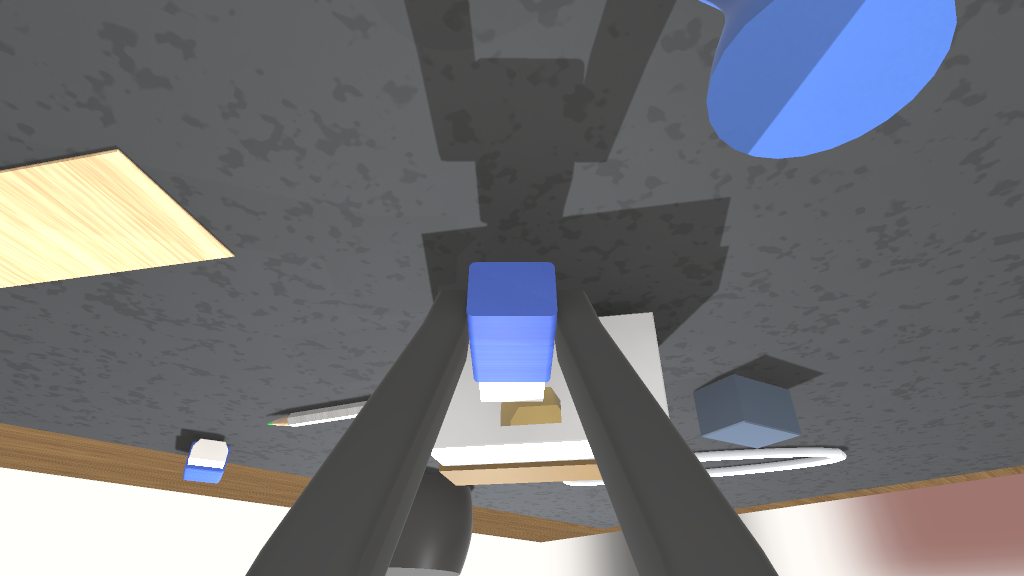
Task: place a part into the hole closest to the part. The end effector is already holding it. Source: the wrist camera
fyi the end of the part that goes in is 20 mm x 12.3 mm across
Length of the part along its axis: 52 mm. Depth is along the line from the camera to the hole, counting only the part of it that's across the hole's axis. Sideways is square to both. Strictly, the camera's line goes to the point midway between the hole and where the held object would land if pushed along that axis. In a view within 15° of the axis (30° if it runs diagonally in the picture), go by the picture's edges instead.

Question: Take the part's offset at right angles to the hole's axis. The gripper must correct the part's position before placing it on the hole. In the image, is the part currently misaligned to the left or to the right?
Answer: To the left
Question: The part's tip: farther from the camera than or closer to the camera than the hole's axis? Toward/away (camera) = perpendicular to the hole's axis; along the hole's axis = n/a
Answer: farther
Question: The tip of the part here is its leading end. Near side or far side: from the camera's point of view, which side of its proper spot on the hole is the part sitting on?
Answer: Far side
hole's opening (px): (530, 406)
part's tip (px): (511, 384)
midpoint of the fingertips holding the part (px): (512, 310)
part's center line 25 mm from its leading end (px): (511, 344)
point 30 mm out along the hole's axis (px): (513, 370)
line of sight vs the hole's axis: 22°
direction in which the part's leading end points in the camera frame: [0.00, 0.61, 0.79]
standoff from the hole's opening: 9 mm
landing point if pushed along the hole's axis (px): (517, 394)
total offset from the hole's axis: 6 mm
